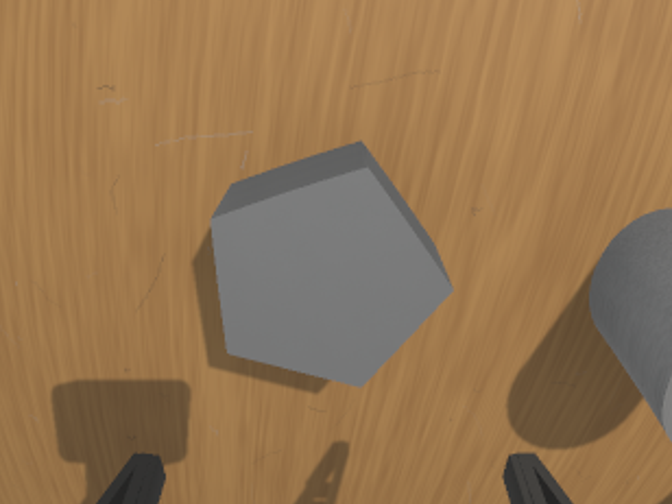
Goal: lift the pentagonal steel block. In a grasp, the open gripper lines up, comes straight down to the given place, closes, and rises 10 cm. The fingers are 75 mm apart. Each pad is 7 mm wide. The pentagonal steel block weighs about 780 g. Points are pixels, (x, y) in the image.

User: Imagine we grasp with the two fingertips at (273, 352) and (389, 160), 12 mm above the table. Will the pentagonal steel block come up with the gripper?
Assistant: Yes.
